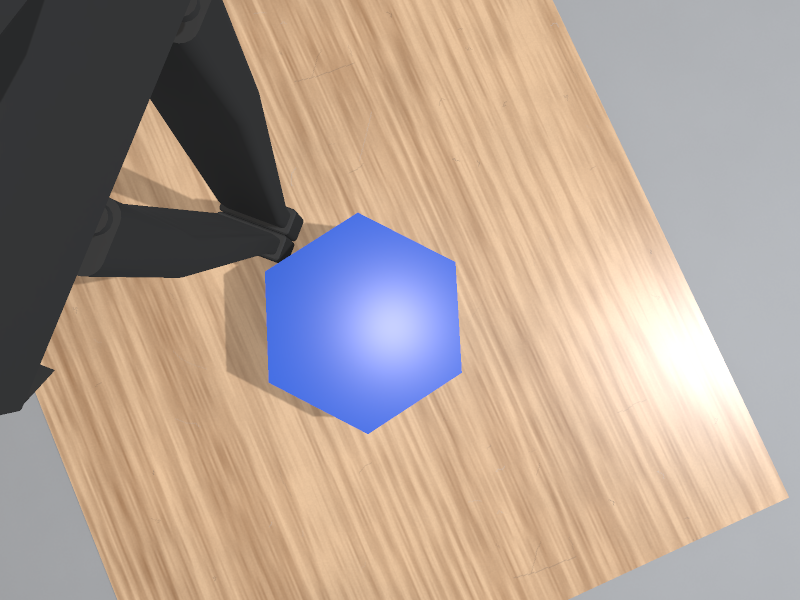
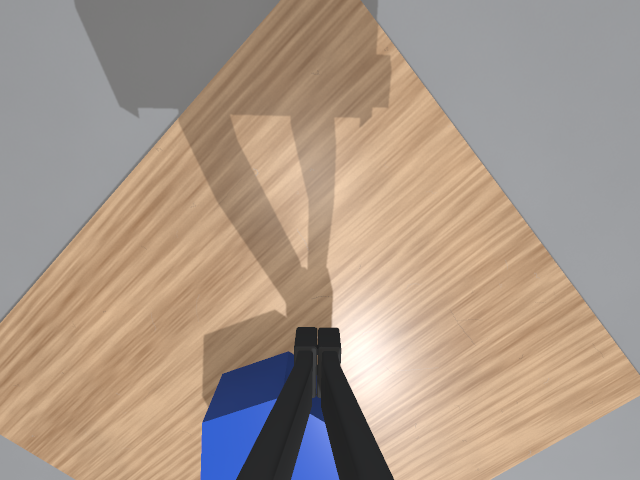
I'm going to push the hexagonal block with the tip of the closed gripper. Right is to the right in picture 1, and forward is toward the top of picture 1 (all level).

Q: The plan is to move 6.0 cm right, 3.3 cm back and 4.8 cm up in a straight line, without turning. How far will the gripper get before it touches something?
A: About 0.3 cm
